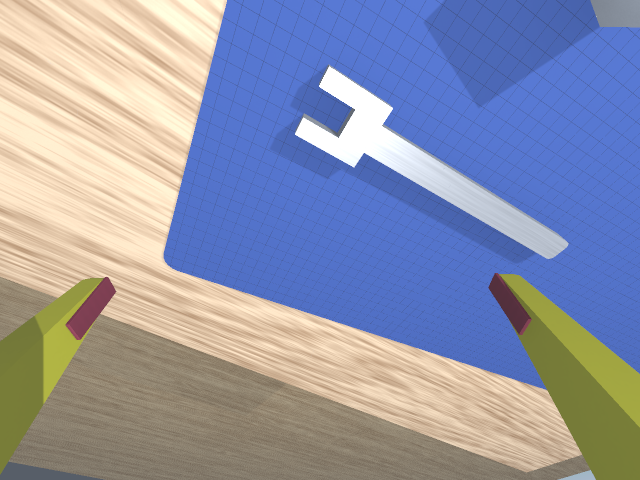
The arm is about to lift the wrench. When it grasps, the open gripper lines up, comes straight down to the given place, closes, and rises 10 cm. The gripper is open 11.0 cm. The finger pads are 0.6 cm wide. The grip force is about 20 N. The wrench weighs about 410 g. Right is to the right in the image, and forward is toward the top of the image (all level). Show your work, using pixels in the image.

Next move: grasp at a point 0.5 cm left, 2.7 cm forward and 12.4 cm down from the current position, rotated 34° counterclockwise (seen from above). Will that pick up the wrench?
Open fingertips: (231, 150) and (386, 30)
Their height above the table: 0.7 cm
Way in: clear.
The fingers overlap it by 0.4 cm from their tips.
They only catch its edge, so the first finger pushes it aside.
Answer: No
